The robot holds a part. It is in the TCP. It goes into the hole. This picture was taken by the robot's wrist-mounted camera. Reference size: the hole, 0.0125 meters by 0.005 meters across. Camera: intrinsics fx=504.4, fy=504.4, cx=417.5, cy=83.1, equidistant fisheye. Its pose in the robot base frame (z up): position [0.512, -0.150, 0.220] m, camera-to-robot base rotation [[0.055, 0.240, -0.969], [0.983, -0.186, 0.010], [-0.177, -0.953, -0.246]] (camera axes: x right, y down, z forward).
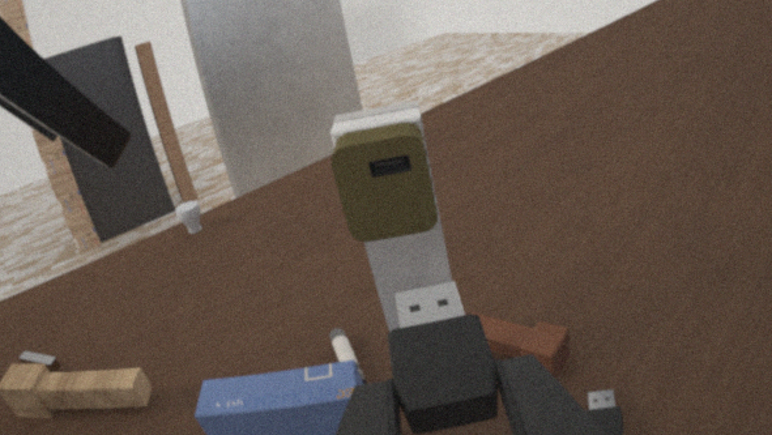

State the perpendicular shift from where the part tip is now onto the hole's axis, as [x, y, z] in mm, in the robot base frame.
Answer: [0.0, -6.8, 0.3]

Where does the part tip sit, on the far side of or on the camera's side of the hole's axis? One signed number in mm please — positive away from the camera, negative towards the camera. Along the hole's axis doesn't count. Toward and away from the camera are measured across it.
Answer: -1

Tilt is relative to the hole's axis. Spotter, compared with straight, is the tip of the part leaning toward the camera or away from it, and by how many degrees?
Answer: Toward the camera, 4°

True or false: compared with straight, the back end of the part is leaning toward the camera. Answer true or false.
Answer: false

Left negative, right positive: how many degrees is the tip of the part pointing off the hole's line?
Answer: -4°

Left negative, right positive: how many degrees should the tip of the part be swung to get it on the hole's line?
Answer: 4°

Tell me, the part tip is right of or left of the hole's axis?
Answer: Right

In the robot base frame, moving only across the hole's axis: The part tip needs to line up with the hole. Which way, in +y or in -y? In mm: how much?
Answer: 7 mm -y

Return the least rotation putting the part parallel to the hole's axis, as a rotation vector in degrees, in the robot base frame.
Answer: [0, -4, -3]
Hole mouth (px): (390, 166)
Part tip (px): (426, 294)
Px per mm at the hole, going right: 3.1
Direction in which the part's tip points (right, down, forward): [-0.13, -0.29, 0.95]
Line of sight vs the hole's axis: 23°
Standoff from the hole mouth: 68 mm
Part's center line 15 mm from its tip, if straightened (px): (432, 345)
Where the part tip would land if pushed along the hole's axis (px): (411, 163)
